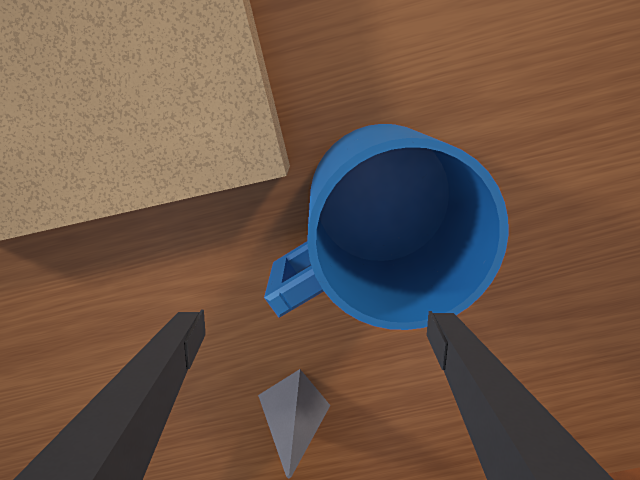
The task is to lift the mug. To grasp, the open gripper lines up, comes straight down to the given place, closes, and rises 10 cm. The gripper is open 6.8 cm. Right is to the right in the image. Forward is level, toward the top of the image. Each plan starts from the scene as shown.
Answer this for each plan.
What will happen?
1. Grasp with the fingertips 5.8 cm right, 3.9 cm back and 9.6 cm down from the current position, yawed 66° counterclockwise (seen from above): A finger hits the mug on the way in.
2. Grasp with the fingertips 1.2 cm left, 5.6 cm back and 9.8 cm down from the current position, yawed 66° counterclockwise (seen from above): A finger hits the mug on the way in.
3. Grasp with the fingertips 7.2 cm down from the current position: It's held firmly, and lifts cleanly.
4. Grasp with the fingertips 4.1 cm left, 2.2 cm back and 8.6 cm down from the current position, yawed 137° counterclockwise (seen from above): The fingers miss it, and close on air.
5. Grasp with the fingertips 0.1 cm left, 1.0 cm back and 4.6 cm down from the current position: The fingers miss it, and close on air.
